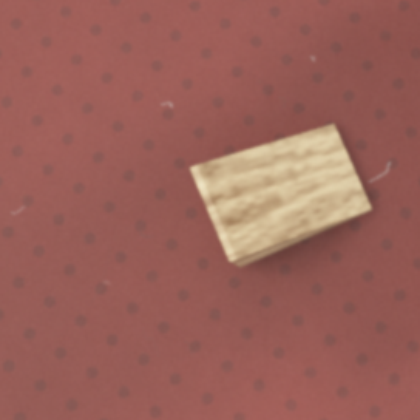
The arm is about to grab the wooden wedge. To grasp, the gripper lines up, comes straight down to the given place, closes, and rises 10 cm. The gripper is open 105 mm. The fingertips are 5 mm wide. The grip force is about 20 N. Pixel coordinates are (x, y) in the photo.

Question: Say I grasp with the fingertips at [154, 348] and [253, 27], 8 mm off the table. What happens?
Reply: It slips out as the fingers close.
